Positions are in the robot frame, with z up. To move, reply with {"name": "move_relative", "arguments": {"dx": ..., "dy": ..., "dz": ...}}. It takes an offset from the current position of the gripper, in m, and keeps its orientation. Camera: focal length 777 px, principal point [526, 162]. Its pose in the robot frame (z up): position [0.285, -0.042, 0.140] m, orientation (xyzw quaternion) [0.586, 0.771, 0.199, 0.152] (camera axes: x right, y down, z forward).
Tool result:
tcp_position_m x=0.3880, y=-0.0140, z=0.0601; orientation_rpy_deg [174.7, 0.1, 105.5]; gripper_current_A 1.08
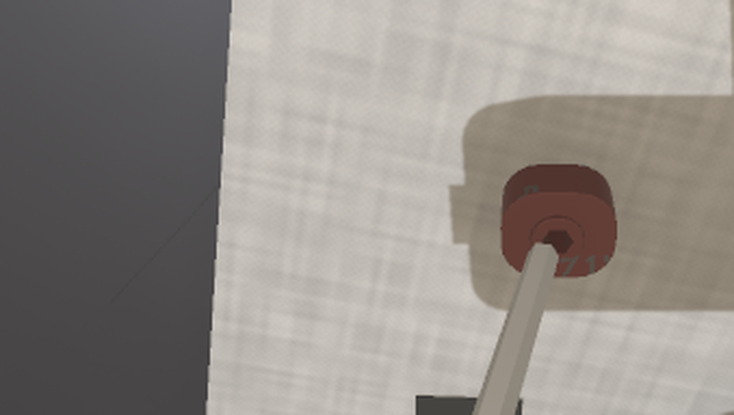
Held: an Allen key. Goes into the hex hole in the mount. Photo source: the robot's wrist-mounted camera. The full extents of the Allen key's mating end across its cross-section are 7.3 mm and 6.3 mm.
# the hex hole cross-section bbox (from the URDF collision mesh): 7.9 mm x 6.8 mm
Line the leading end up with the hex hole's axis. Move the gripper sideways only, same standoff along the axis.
{"name": "move_relative", "arguments": {"dx": 0.0017, "dy": 0.0041, "dz": 0.0000}}
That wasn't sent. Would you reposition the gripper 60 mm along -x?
{"name": "move_relative", "arguments": {"dx": -0.0600, "dy": 0.0000, "dz": 0.0000}}
